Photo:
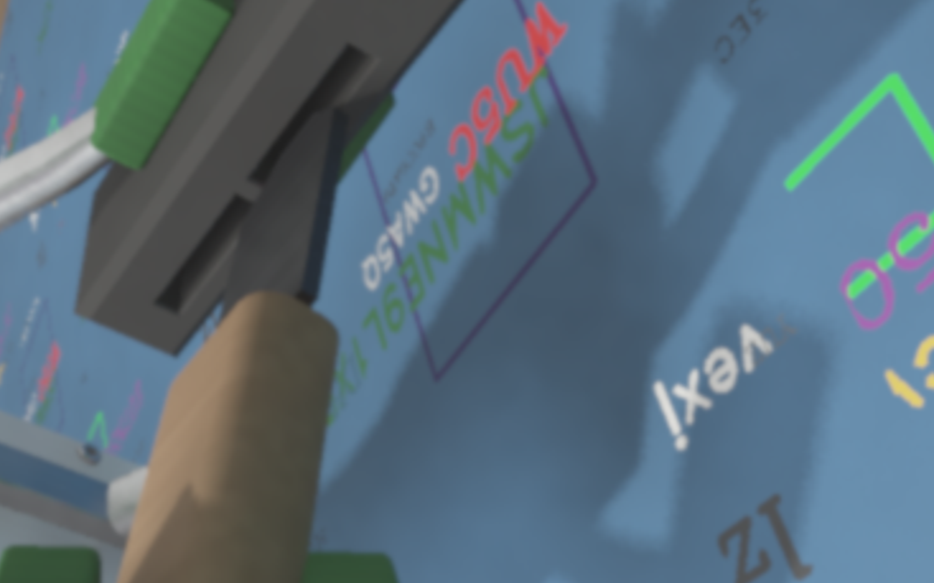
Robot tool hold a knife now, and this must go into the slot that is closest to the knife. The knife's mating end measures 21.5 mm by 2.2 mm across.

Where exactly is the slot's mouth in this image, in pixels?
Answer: [309, 122]
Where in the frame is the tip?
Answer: [300, 136]
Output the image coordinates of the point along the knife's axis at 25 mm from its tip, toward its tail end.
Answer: [275, 258]
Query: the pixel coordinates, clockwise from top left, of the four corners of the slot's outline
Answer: [349, 44], [376, 60], [274, 191], [249, 178]
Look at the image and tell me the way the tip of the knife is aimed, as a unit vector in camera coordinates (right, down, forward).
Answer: [0.16, -0.74, 0.66]
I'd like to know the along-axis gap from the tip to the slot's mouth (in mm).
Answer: 0 mm
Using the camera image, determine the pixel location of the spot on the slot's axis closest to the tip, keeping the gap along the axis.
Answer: [309, 123]
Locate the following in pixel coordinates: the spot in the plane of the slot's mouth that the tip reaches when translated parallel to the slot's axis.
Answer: [300, 135]
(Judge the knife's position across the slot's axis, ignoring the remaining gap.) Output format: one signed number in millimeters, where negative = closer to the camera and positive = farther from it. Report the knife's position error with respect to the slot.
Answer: 2
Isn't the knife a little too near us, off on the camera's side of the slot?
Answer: No
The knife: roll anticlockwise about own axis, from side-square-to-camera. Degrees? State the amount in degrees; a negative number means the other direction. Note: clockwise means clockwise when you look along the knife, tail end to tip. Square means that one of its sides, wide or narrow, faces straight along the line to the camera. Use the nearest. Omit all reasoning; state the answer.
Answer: -22.7
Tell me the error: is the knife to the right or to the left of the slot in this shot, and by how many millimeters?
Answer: To the left, 1 millimeter
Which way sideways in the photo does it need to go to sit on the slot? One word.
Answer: right
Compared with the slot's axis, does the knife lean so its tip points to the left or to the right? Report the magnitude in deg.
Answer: right, 6.9°
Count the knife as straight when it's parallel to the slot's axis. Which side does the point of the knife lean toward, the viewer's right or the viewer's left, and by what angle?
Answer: The viewer's right, 6.9°
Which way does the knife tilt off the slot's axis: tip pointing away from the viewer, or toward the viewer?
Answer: away
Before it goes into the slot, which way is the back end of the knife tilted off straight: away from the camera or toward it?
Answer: The back end is tilted 2.6° toward the camera.
